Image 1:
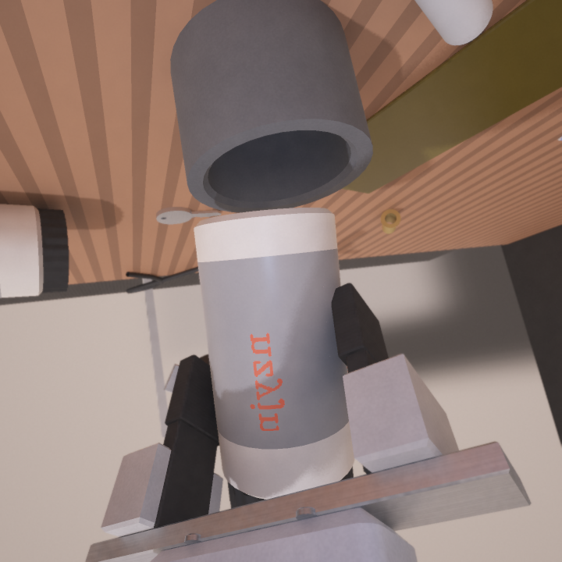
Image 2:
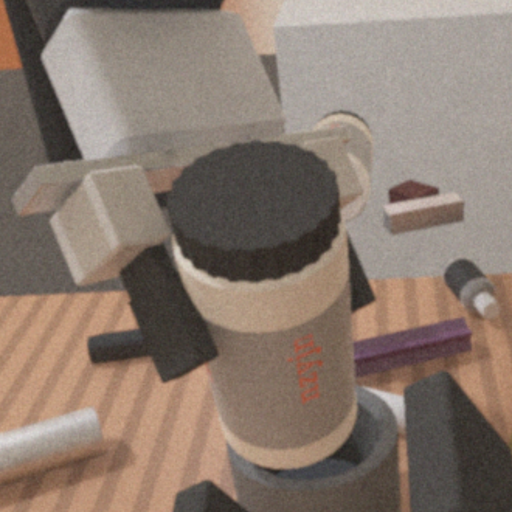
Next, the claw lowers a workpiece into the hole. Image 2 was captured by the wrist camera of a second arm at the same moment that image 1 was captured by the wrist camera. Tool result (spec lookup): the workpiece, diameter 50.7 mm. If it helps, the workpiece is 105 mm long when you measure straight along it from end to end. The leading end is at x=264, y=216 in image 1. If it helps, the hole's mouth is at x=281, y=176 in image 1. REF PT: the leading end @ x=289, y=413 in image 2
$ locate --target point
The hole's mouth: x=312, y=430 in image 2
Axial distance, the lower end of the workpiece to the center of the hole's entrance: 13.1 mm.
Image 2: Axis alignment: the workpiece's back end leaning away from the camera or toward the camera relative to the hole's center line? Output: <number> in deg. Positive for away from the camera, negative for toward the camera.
-16
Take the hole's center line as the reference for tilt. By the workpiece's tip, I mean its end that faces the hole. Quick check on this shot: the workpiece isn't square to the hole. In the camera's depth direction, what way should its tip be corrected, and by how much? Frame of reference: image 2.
Toward the camera, 16°
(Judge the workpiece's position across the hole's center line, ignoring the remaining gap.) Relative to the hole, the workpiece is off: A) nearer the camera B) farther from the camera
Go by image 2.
A
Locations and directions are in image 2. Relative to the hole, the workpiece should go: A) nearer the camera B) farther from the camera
B
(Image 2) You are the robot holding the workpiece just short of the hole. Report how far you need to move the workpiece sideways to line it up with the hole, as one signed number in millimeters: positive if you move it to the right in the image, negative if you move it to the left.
+7.8 mm
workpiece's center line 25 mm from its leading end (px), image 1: x=271, y=284
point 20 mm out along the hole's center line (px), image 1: x=291, y=228
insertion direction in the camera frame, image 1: [-0.18, -0.97, 0.18]
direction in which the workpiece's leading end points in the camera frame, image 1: [-0.10, -0.99, -0.09]
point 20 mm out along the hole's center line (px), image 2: x=307, y=389
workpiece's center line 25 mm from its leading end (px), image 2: x=282, y=371
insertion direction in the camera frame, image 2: [0.06, 0.84, 0.54]
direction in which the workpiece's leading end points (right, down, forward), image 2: [0.03, 0.65, 0.75]
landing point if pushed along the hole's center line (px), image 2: x=292, y=440
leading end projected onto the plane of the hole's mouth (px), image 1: x=257, y=183
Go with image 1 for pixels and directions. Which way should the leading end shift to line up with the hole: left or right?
right
